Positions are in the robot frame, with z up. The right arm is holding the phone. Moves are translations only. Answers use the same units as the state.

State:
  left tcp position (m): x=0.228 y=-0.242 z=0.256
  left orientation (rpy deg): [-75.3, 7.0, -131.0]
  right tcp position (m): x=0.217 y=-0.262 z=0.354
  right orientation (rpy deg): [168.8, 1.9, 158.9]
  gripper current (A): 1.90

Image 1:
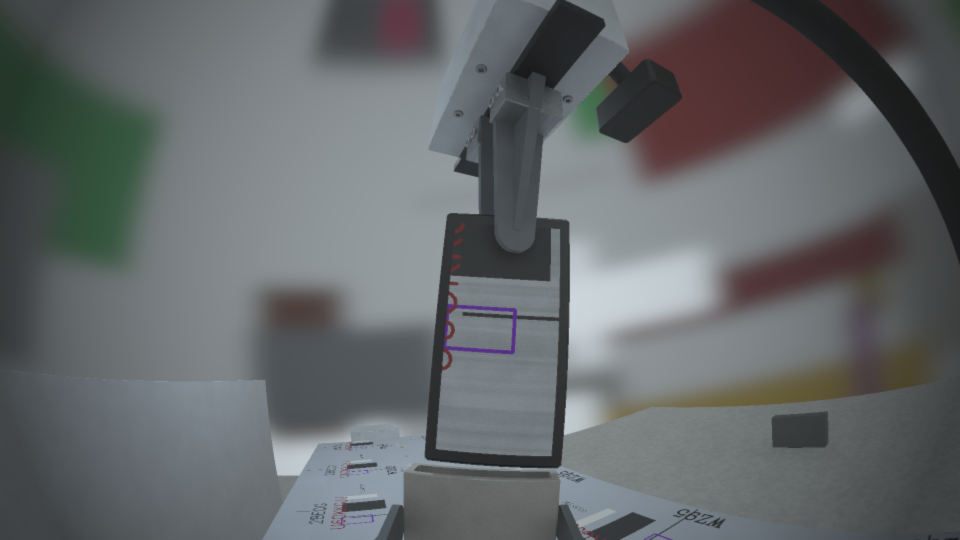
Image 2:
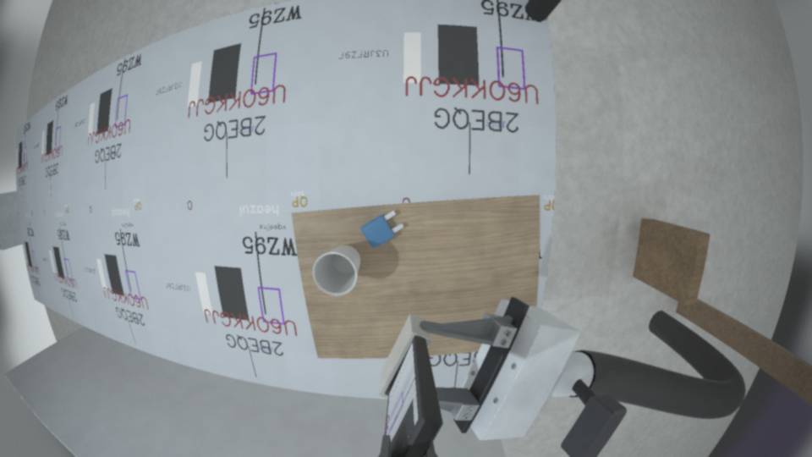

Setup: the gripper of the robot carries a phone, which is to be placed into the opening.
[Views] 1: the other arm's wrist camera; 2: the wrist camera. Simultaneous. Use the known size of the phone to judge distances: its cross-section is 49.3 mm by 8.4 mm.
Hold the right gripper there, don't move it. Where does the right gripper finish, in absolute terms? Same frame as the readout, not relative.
x=0.217 y=-0.262 z=0.354
